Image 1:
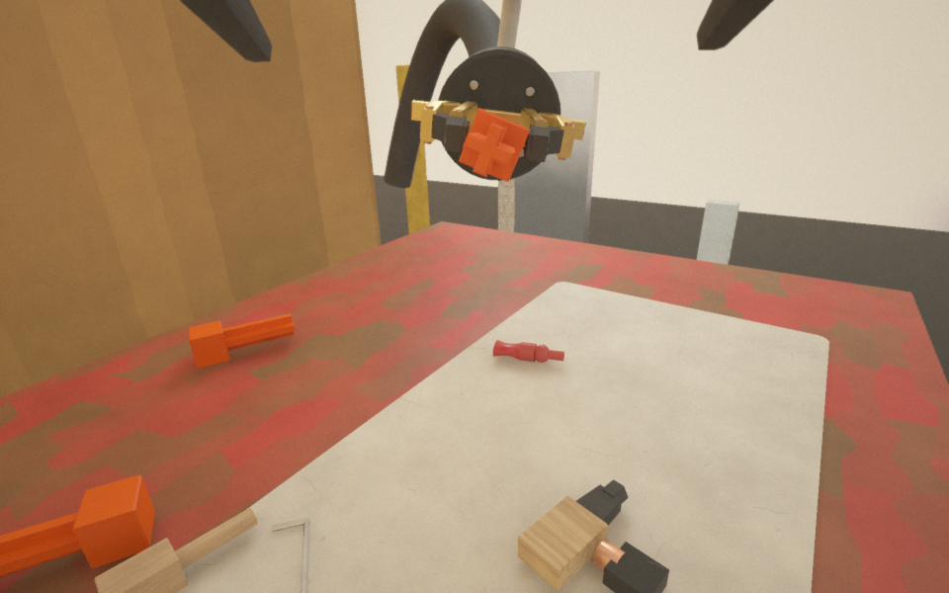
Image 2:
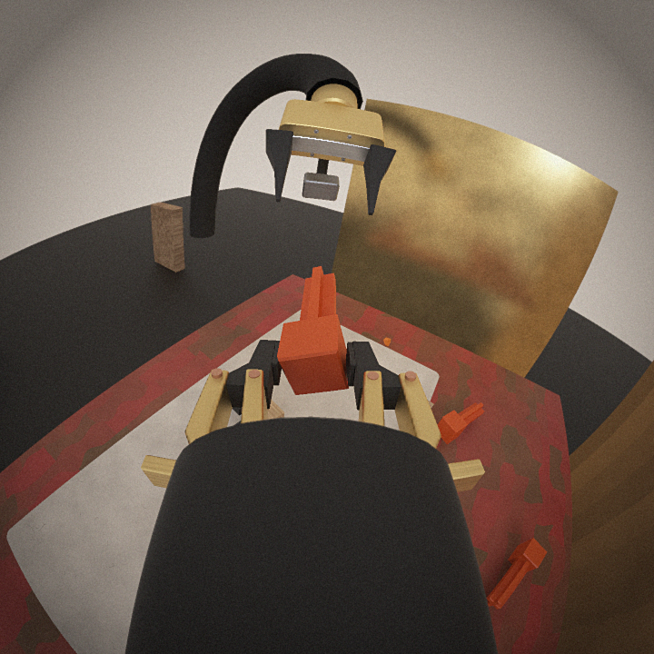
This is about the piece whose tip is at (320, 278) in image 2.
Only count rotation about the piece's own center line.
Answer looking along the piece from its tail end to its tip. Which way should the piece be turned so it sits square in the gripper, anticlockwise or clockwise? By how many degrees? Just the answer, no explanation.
15° clockwise

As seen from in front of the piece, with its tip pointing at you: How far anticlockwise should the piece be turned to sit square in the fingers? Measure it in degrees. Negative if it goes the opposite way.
15
